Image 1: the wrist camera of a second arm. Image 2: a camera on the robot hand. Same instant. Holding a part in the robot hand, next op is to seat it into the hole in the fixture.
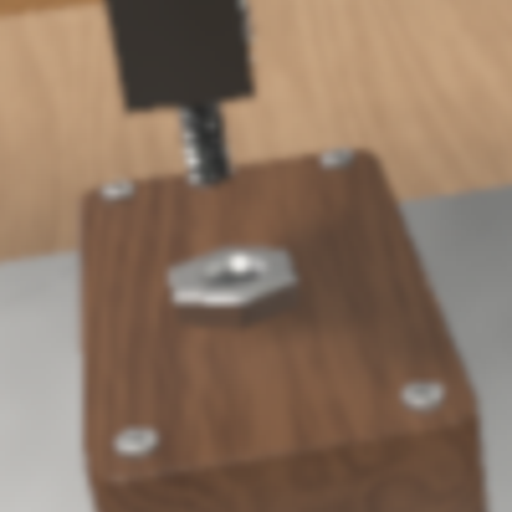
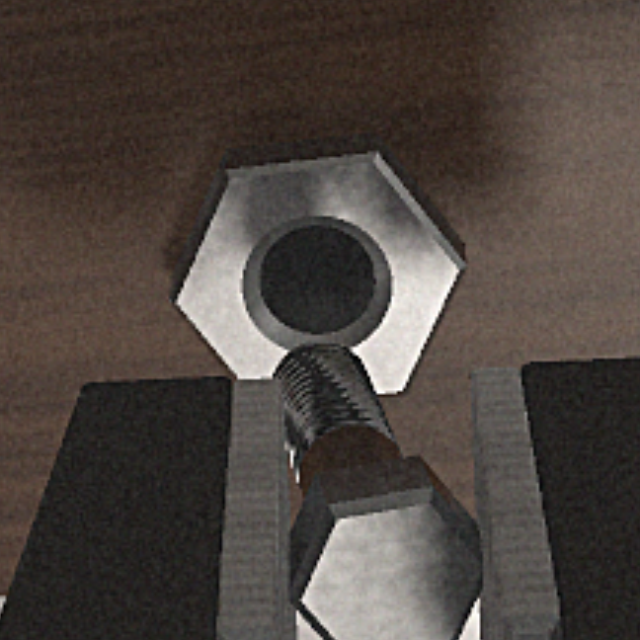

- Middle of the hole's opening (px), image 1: (232, 271)
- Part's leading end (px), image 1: (211, 177)
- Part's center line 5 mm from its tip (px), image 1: (205, 137)
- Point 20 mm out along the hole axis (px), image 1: (205, 104)
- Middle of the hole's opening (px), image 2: (317, 286)
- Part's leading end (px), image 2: (318, 385)
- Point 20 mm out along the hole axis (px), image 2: (317, 446)
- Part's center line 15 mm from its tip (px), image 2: (368, 517)
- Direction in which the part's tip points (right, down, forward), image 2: [-0.13, -0.28, 0.95]
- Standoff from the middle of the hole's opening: 11.5 mm
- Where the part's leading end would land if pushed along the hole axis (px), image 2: (318, 297)
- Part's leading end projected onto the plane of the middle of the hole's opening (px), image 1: (227, 272)
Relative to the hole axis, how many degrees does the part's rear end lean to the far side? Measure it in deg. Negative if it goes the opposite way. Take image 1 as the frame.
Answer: -8
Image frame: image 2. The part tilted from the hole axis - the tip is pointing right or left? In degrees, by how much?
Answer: 8 degrees left
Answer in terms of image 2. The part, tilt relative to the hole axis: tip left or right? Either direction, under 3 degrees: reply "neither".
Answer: Left
